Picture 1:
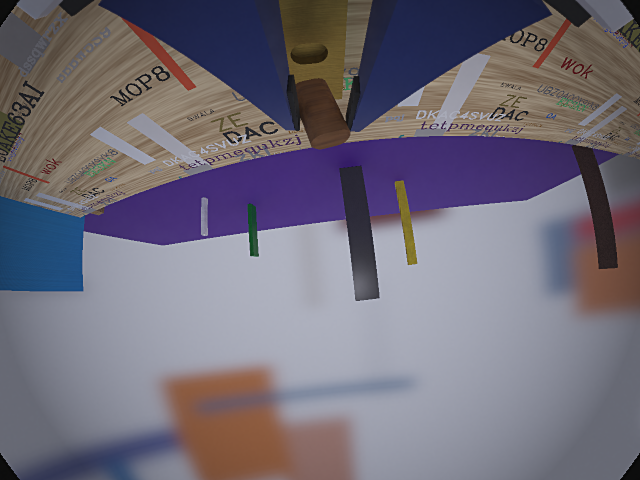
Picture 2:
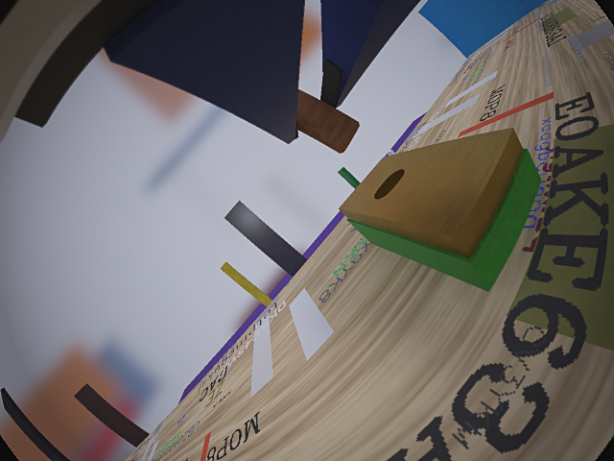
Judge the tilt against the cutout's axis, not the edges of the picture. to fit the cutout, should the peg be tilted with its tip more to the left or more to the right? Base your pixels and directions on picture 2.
left

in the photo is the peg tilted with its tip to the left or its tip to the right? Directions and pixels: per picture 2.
right

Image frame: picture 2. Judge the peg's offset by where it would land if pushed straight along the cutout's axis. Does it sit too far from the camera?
Yes.

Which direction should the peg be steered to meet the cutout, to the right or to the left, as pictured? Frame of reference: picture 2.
It should be steered to the left.

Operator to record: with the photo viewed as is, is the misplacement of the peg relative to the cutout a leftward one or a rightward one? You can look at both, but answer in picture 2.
Rightward
